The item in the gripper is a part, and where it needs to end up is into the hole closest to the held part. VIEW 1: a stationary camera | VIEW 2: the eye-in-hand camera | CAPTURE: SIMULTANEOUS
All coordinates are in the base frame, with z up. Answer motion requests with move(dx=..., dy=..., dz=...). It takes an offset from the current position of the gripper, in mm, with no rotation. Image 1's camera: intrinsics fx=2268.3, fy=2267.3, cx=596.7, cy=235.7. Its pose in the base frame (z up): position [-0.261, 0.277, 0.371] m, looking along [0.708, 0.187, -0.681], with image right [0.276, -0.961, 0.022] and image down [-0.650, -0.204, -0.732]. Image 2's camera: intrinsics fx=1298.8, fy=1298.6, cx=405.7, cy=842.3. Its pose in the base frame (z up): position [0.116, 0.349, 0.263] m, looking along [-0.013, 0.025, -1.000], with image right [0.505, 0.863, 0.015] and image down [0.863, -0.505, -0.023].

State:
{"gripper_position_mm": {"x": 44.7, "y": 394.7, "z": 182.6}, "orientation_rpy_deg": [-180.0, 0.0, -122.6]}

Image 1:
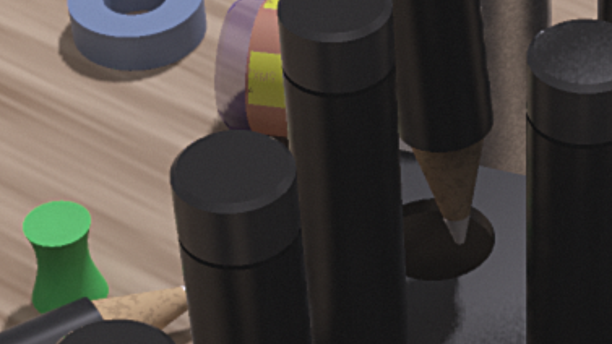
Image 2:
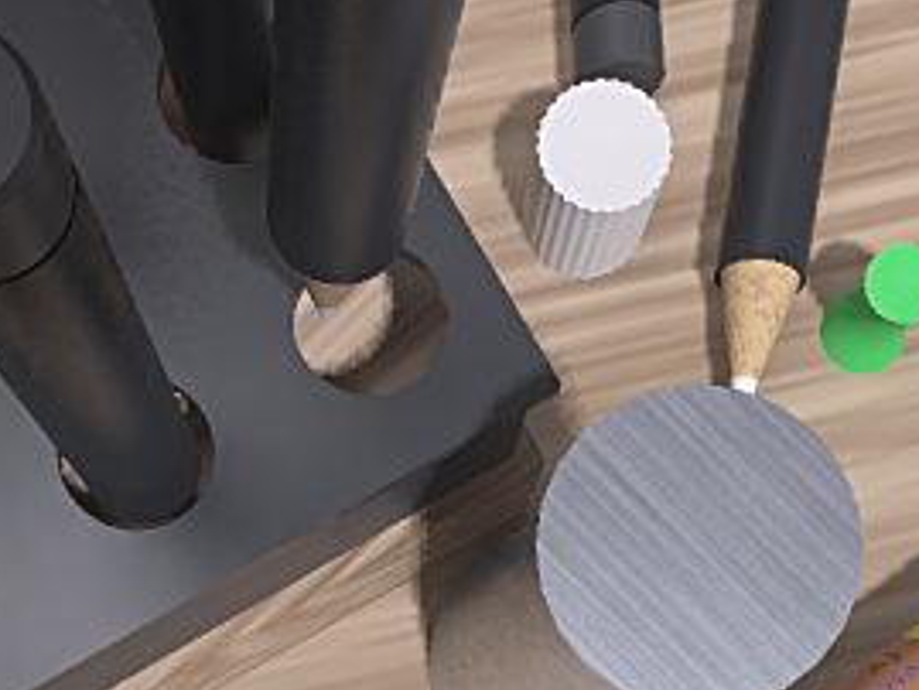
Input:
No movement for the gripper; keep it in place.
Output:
move(dx=0.0, dy=0.0, dz=0.0)
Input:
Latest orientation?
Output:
[-180.0, 0.0, -122.6]
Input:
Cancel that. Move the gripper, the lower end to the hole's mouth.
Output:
move(dx=2.9, dy=6.2, dz=-3.7)
